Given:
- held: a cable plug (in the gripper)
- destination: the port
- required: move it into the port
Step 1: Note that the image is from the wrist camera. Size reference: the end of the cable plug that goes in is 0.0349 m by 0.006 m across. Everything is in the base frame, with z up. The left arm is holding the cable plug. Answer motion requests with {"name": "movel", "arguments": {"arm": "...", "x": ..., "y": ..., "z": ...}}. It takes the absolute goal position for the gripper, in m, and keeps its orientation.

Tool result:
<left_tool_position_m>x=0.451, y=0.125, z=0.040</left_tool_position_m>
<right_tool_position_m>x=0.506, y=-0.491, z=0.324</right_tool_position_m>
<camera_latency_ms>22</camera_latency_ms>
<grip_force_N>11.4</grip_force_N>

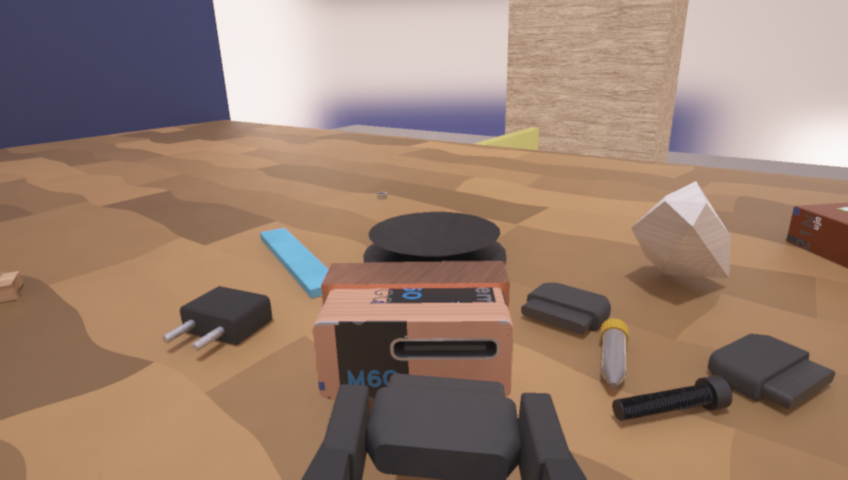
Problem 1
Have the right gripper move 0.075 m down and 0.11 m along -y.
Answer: {"name": "movel", "arguments": {"arm": "right", "x": 0.506, "y": -0.601, "z": 0.249}}
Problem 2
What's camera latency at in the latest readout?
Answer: 22 ms
